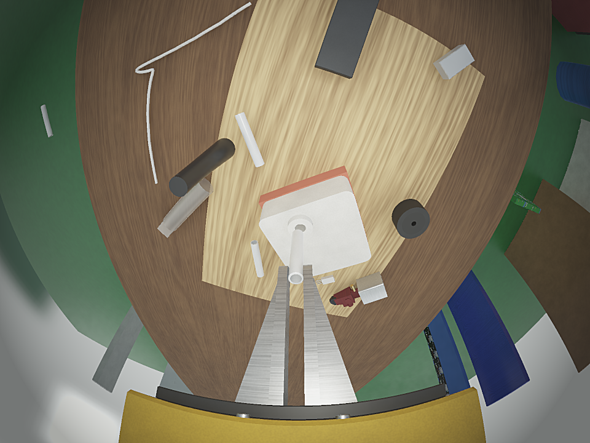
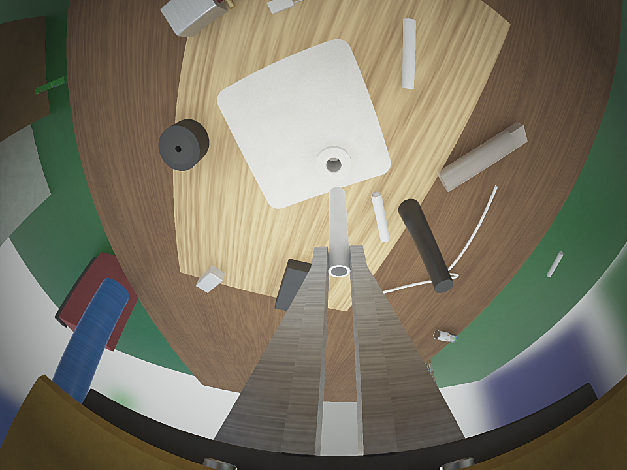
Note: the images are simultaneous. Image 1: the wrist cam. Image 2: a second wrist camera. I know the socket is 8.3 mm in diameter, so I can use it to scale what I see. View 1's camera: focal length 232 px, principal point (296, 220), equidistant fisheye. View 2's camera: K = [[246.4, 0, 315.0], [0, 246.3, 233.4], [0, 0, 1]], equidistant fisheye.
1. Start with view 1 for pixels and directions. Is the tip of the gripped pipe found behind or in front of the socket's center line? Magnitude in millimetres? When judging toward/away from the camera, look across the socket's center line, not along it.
In front, 9.2 mm
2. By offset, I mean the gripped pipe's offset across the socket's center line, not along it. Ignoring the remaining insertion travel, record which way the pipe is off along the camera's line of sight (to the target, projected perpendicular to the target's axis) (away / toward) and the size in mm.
Toward, 9.2 mm
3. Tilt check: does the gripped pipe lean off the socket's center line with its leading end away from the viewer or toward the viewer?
Away
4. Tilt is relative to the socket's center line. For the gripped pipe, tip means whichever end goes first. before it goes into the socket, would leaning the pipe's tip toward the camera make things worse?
no
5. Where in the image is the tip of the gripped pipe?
(297, 234)
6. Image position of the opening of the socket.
(300, 228)
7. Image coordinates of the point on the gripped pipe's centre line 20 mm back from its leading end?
(297, 250)
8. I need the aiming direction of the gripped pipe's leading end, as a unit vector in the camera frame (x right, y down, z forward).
[0.02, -0.43, 0.90]
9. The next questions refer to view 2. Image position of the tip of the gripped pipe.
(337, 193)
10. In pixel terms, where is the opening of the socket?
(333, 165)
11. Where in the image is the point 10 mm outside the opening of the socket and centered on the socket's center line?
(333, 171)
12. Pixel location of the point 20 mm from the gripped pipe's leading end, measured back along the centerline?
(337, 221)
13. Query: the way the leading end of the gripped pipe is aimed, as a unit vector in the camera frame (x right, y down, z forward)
[0.05, -0.71, 0.70]
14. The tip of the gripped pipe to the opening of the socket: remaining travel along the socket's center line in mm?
17.3 mm
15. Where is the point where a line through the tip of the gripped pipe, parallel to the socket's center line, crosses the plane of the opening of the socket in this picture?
(336, 181)
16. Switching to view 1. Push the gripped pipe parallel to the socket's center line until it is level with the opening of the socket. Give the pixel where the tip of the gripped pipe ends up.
(297, 219)
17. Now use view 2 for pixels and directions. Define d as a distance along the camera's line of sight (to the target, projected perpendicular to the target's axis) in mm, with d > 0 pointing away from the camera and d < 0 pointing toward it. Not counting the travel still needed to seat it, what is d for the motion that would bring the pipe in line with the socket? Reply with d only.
-9.3
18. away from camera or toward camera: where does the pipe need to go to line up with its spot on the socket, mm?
toward camera, 9.3 mm
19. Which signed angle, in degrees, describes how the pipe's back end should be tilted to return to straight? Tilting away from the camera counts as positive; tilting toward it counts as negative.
-12°
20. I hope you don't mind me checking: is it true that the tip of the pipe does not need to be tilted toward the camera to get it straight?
Yes
